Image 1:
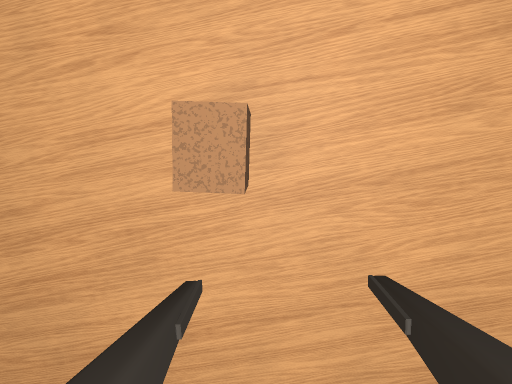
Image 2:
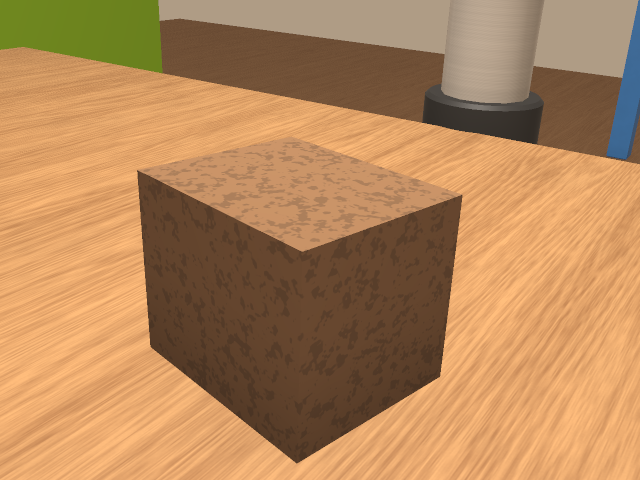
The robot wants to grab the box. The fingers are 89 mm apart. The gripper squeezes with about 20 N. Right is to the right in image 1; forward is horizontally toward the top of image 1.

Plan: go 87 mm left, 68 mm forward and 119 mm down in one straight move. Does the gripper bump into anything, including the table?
Yes.
